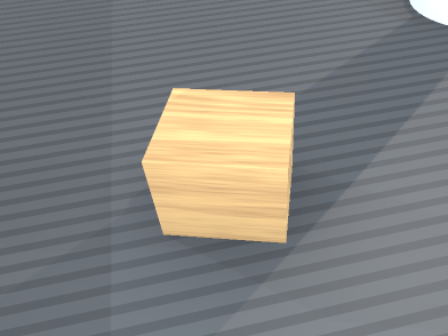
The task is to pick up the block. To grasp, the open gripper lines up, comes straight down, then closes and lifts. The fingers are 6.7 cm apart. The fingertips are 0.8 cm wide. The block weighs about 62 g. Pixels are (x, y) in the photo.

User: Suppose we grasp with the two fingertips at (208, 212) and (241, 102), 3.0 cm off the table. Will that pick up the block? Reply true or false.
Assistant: true
